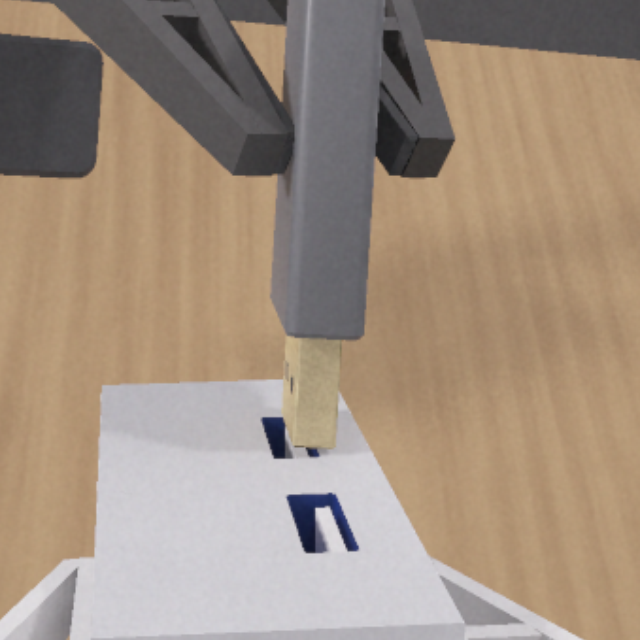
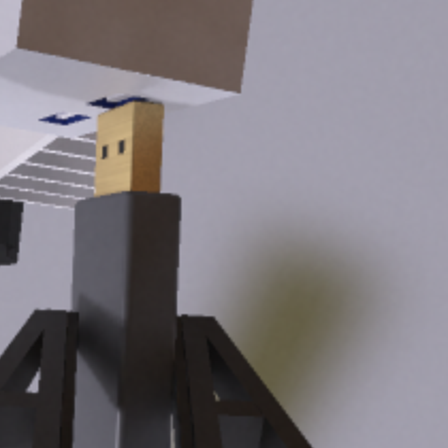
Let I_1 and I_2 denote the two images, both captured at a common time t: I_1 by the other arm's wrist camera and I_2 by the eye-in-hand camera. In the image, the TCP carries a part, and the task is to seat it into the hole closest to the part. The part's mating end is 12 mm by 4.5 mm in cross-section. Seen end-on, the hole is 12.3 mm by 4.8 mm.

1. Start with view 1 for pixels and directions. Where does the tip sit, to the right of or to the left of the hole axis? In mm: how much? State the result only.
2.0 mm right
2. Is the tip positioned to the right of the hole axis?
yes
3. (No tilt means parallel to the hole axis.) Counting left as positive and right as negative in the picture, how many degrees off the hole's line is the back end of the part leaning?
-4°
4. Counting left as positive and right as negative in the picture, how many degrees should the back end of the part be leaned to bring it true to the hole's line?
4°
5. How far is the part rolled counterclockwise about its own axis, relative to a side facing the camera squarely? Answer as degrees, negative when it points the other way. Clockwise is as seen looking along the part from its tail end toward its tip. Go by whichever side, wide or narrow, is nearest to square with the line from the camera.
8
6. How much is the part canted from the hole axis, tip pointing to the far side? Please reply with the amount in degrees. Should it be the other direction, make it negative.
-3
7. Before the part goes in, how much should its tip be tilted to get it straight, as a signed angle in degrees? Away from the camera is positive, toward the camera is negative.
+3°
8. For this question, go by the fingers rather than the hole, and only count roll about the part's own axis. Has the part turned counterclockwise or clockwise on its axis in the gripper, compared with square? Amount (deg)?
23° clockwise
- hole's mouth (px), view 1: [288, 436]
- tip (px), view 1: [307, 430]
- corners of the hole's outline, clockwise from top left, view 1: [260, 417], [302, 416], [320, 457], [273, 459]
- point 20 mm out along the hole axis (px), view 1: [287, 253]
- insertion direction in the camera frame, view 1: [0.02, 1.00, 0.09]
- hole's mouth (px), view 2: [117, 101]
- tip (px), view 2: [129, 108]
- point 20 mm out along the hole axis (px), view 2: [98, 249]
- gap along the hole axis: 0.6 mm
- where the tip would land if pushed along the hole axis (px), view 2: [130, 104]
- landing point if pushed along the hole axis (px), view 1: [307, 436]
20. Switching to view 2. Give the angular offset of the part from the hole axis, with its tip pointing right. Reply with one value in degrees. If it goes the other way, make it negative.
-5
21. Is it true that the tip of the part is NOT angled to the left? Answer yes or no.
no
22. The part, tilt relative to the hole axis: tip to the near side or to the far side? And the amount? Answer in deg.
1° to the far side
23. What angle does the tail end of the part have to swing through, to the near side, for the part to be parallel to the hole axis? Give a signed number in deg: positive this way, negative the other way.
-1
